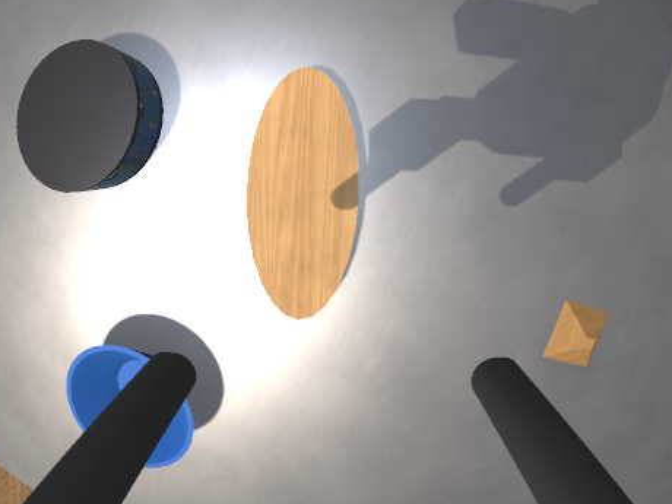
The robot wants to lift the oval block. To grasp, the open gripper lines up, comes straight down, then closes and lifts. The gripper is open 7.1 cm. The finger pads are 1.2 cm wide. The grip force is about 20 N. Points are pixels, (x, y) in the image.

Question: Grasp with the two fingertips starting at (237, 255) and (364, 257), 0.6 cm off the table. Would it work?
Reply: Yes
